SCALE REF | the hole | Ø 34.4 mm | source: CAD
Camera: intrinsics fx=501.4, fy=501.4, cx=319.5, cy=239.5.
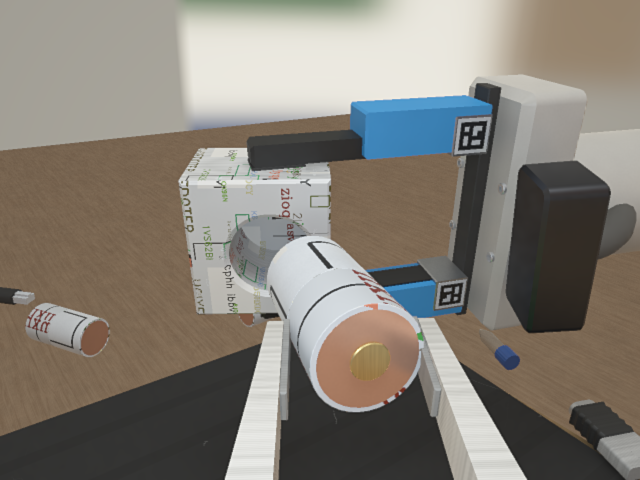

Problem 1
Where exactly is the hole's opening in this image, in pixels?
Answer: (270, 257)
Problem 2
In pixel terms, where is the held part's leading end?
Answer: (309, 276)
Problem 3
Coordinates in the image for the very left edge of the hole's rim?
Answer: (228, 255)
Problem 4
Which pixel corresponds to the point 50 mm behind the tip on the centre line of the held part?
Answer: (355, 340)
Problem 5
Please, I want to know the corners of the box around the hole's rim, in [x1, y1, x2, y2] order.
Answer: [228, 219, 312, 292]
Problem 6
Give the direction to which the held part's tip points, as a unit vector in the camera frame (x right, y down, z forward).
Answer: [-0.28, -0.30, 0.91]
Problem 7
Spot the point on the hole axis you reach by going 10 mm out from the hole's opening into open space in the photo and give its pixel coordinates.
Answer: (269, 270)
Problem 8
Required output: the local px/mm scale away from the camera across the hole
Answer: 2.2
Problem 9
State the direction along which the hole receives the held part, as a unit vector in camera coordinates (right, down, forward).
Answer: [-0.03, -0.45, 0.89]
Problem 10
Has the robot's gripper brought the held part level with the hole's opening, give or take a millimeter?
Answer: no
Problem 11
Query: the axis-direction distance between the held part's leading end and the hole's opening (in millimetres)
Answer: 15.5 mm
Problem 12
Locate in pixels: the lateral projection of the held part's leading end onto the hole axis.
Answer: (268, 277)
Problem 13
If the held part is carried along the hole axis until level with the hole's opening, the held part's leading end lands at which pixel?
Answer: (309, 257)
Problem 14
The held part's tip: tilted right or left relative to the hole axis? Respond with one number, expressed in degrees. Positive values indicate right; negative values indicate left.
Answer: -14
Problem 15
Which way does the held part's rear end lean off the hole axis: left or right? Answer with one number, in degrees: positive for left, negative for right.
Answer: -14
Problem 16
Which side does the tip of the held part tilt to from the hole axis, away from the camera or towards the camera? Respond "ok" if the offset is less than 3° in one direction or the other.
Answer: away
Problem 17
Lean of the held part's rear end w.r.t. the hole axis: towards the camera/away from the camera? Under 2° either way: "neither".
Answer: towards
